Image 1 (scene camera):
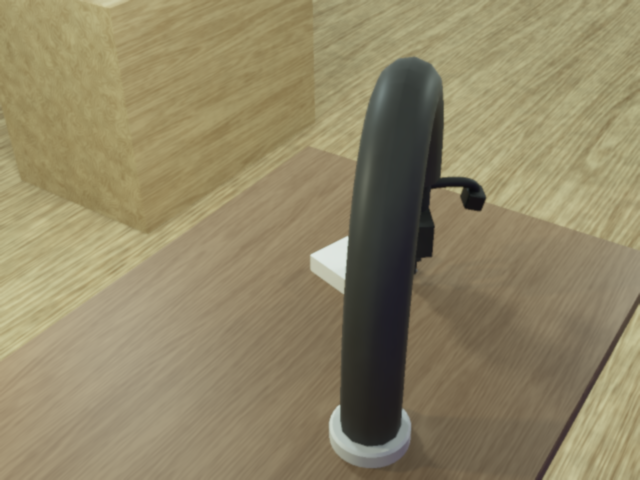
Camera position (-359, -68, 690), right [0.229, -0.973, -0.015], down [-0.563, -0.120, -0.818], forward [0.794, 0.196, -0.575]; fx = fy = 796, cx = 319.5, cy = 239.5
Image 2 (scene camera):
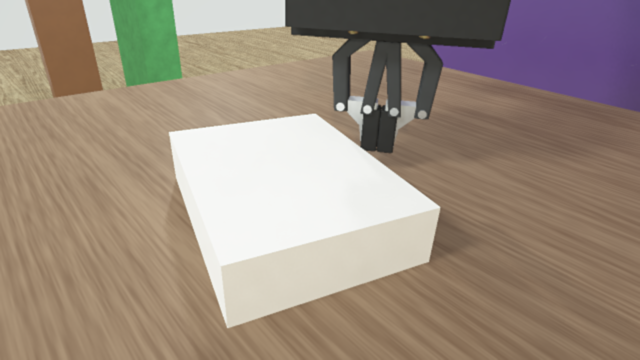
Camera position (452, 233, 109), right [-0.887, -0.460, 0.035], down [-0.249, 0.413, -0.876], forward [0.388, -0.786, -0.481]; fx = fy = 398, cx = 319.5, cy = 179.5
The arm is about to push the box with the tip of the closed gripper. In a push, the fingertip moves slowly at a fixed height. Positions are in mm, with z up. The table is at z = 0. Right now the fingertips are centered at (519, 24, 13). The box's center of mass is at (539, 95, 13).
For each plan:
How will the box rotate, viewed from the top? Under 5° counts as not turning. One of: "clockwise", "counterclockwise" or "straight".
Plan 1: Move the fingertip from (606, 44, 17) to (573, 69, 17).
straight
